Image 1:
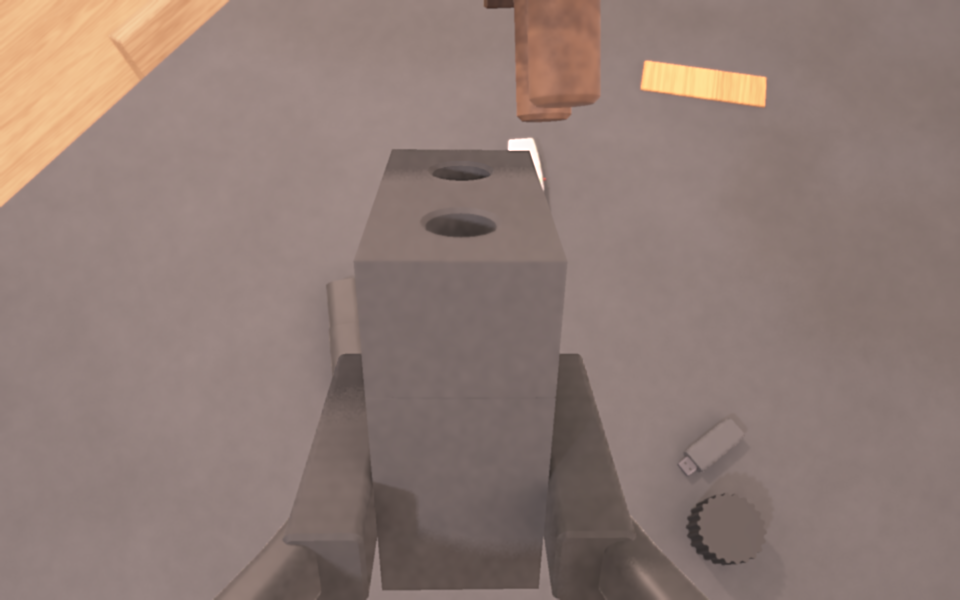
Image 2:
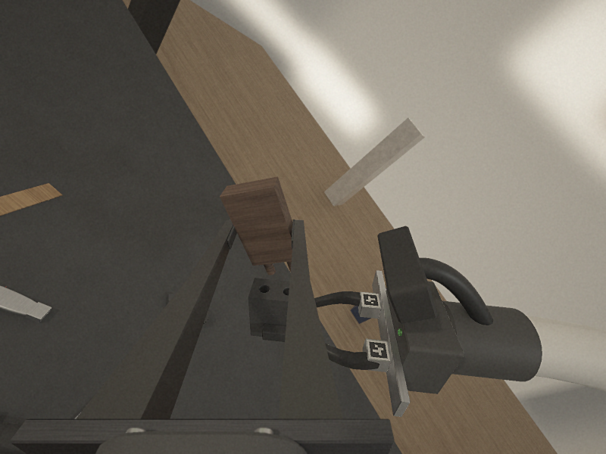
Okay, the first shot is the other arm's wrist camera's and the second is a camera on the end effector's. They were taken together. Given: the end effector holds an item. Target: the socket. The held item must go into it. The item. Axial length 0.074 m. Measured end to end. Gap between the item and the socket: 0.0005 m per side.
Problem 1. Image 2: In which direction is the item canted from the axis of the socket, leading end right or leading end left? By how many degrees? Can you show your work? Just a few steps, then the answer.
Leading end at [282, 271]
50 mm back along its center line: [261, 218]
If it were straight, that would be at [284, 215]
The difference has a component of 23.2 px left
At about 1.52 px/mm, that's 23.2 / 1.52 = 15.3 mm
Its tail end leans asin(15.3 / 50) = 18° that way, so its leading end points right
=> Right, 18°
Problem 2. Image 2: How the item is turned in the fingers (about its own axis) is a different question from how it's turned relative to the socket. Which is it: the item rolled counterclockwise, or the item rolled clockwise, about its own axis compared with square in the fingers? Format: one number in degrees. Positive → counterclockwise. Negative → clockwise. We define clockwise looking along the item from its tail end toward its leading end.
-5
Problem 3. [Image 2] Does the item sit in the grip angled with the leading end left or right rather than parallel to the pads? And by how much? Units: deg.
Right, 13°
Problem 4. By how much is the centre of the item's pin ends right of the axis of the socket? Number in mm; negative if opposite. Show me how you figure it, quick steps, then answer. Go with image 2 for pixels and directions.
Leading end at [282, 271], socket at [276, 289]
Gap along the axis ≈ 10.2 mm
Pushed straight in, it lands at [282, 280]
Its miss has a component of 5.9 px right
Scale that way ≈ 1.3 px/mm
Offset = 5.9 / 1.3 = 4.5 mm
=> 4.5
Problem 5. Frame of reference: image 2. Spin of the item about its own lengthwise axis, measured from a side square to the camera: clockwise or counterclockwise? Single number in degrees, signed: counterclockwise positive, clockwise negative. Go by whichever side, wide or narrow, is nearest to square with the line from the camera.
-24
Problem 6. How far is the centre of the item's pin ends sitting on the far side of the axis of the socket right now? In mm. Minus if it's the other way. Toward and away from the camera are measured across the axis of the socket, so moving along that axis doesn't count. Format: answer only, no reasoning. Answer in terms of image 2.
9.4
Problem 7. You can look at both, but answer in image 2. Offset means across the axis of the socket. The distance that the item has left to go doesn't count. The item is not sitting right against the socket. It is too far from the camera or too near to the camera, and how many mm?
Too far from the camera, by 9.4 mm.
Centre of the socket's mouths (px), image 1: [461, 193]
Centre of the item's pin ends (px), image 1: [553, 113]
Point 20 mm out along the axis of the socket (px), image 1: [461, 11]
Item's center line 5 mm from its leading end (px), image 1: [552, 65]
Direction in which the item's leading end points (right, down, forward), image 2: [0.23, 0.79, 0.57]
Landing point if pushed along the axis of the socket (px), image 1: [547, 202]
